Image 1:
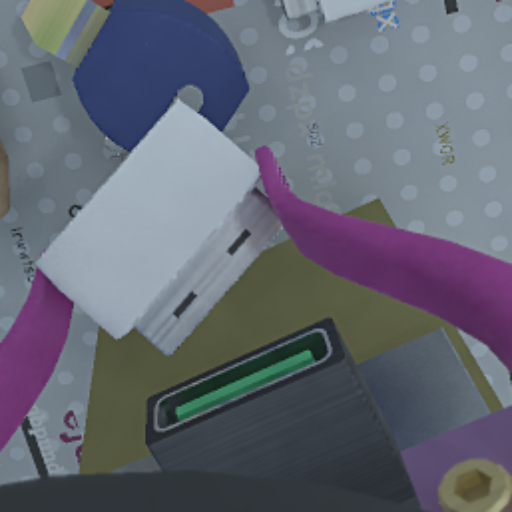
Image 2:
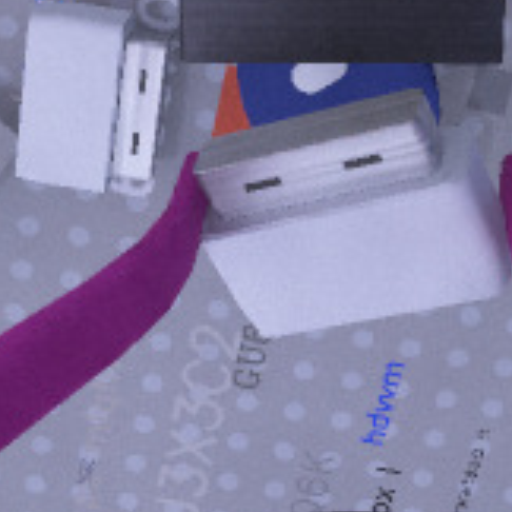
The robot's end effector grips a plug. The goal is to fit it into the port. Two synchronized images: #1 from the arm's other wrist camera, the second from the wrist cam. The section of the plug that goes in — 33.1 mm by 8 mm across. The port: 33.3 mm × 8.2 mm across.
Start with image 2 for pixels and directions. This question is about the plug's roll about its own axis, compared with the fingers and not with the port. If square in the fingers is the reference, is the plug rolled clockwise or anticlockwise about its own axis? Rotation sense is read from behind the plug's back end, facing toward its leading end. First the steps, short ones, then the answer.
Across its leading end, its midline runs from (196, 156) to (420, 102)
Square in the fingers, that would run from (192, 167) to (421, 91)
So it's rolled about 9° anticlockwise
Final answer: anticlockwise

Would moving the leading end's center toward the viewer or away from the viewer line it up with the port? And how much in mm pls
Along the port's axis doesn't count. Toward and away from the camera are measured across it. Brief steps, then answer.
Image 2: leading end at (304, 130), port at (342, 45)
Image 1: leading end at (227, 283), port at (240, 379)
Let g be the gap along the axis, d the offset away from image 2's camera, and s the offset to the right in image 2
s ≈ -4.9 mm
In image 2 it looks 11.3 mm out along the axis: 0.95 g - 0.32 d - 0.01 s = 11.3
In image 1 it looks 15.1 mm out along the axis: 0.83 g + 0.54 d + 0.15 s = 15.1
Solving: g = 14.3 mm, d = 7.3 mm
Final answer: toward, 7.3 mm

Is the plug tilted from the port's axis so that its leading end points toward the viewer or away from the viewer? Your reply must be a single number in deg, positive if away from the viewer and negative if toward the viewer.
-11

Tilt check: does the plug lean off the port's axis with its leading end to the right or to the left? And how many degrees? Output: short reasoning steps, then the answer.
Leading end at (304, 130)
20 mm back along its center line: (360, 239)
If it were straight, that would be at (305, 264)
The difference has a component of 54.9 px to the right
At about 7.15 px/mm, that's 54.9 / 7.15 = 7.7 mm
Its back end leans asin(7.7 / 20) = 23° that way, so its leading end points to the left
Final answer: left, 23°

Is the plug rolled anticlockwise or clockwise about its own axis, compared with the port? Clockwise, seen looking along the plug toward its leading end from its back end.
anticlockwise

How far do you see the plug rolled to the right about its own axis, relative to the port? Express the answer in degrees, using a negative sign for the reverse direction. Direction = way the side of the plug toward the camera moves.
-11
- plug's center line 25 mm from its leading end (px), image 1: (124, 193)
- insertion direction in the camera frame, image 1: [0.46, 0.85, 0.24]
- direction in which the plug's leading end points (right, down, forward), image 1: [0.75, 0.66, -0.01]
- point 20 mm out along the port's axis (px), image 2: (342, 193)
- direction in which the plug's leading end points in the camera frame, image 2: [-0.37, -0.82, -0.42]
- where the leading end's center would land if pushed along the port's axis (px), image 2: (304, 27)
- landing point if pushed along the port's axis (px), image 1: (261, 344)
